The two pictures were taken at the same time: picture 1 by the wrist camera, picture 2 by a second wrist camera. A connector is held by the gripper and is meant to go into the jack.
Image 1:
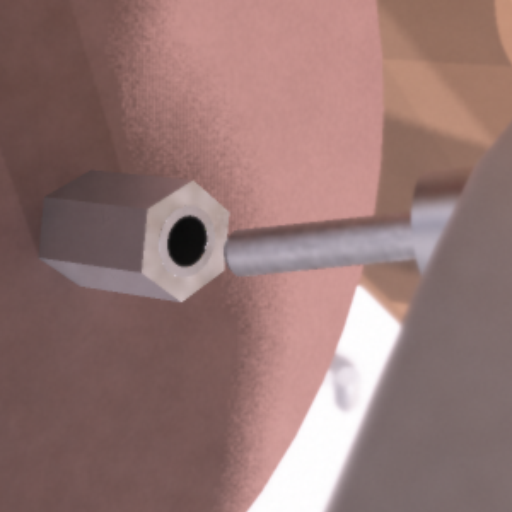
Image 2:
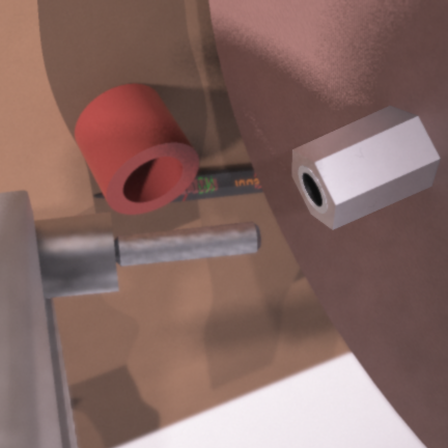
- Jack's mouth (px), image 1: (187, 241)
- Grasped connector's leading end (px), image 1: (232, 254)
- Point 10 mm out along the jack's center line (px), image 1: (273, 252)
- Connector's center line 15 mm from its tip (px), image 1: (400, 236)
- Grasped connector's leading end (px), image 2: (258, 236)
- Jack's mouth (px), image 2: (312, 189)
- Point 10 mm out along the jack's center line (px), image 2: (237, 223)
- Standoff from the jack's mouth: 8.1 mm
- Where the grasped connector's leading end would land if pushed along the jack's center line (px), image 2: (319, 209)
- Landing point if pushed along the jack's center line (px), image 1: (162, 244)
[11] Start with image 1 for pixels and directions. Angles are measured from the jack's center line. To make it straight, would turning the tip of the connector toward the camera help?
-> No
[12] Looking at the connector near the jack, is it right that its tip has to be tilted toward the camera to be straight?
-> No
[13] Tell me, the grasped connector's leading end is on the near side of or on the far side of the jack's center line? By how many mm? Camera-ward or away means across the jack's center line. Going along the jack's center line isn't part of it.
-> Near side, 2.8 mm
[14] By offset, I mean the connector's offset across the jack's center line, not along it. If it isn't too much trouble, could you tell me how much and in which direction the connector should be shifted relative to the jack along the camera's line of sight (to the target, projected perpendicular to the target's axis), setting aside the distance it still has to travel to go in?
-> 2.8 mm away from the camera
